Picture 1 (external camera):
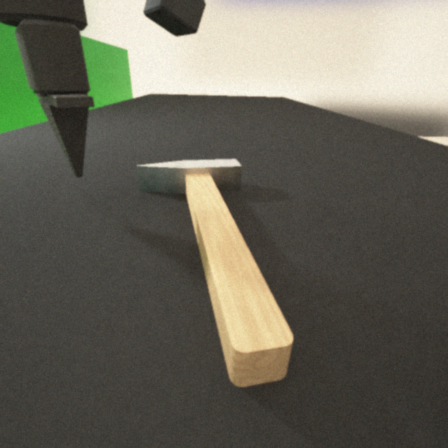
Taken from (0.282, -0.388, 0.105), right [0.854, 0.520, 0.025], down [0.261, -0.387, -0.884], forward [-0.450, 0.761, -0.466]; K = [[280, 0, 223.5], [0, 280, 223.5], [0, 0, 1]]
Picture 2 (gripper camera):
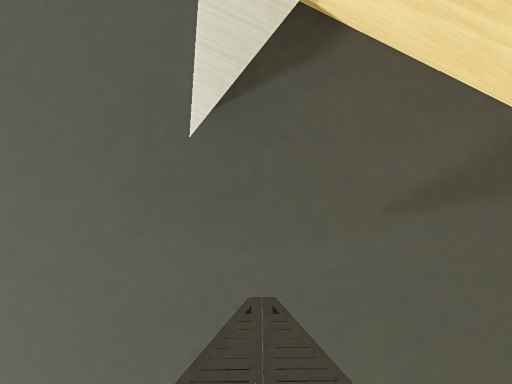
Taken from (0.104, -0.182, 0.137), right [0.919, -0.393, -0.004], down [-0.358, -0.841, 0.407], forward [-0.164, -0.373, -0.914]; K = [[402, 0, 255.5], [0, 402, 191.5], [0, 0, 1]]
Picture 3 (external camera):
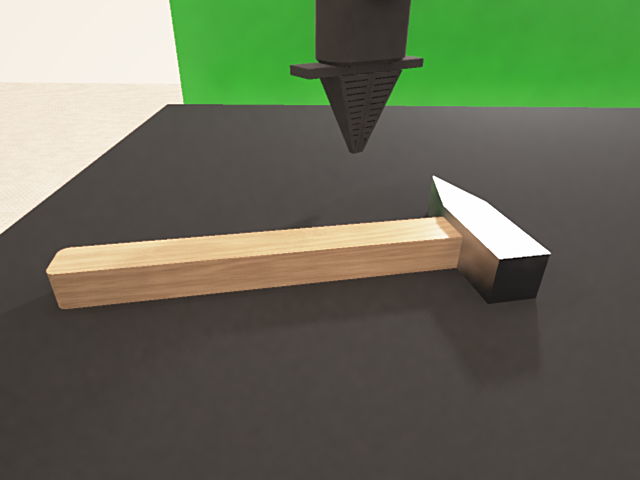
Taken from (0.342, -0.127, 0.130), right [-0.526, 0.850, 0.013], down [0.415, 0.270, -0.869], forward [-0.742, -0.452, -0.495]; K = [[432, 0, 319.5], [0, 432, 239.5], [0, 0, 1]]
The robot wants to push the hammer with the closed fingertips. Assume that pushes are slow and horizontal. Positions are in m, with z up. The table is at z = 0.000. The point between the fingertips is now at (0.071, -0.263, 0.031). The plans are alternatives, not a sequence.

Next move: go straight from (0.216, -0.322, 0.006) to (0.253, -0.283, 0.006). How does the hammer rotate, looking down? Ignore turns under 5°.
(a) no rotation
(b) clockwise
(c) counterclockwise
c

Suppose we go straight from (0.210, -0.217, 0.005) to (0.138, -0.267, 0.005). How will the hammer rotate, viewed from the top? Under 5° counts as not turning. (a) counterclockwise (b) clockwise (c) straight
b

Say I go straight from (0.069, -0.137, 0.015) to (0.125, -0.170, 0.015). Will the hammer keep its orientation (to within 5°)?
Yes
